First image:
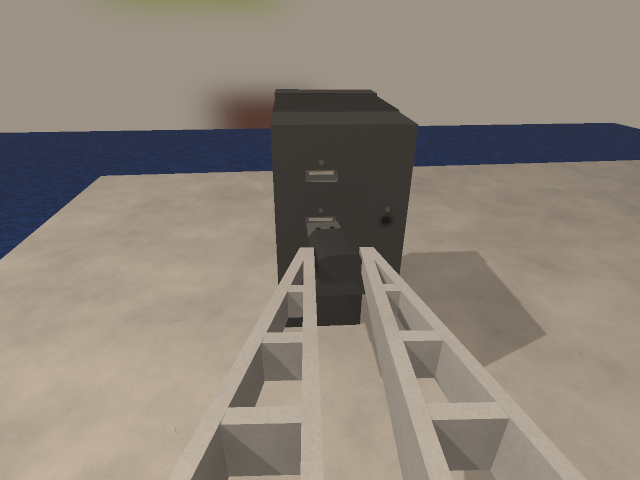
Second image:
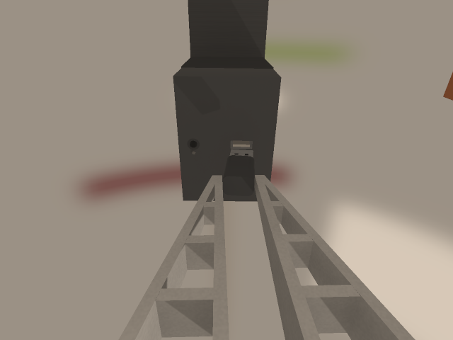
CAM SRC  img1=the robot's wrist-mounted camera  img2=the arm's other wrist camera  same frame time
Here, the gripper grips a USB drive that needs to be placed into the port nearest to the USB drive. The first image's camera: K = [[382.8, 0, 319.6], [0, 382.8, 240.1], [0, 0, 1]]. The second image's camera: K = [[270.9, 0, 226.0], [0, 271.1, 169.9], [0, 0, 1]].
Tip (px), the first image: [322, 227]
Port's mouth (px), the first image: [320, 222]
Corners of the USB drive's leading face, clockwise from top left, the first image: [307, 223], [337, 221], [337, 231], [307, 233]
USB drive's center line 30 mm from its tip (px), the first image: [338, 265]
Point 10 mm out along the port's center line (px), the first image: [322, 233]
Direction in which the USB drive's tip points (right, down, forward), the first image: [-0.16, -0.43, 0.89]
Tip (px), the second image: [241, 153]
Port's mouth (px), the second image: [241, 144]
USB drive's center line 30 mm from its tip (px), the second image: [238, 183]
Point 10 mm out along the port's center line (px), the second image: [242, 152]
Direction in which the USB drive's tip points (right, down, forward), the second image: [0.10, -0.50, 0.86]
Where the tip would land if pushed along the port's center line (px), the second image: [241, 147]
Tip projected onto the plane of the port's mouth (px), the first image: [320, 218]
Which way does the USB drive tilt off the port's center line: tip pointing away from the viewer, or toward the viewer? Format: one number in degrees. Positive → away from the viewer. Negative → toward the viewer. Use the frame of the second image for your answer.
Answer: -1
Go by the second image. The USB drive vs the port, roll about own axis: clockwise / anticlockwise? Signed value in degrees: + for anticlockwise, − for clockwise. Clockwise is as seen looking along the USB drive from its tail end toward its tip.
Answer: 0
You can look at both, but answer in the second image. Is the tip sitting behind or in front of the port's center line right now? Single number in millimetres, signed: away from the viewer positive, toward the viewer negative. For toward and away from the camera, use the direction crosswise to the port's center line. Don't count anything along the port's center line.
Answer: 1.5
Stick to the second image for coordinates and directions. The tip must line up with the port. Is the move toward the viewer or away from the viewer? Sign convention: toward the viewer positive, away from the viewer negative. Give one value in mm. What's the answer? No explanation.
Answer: 1.5
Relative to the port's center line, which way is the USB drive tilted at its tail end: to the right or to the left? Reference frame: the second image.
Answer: Left
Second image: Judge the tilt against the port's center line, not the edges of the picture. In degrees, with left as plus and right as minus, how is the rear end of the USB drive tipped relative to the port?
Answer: +6°
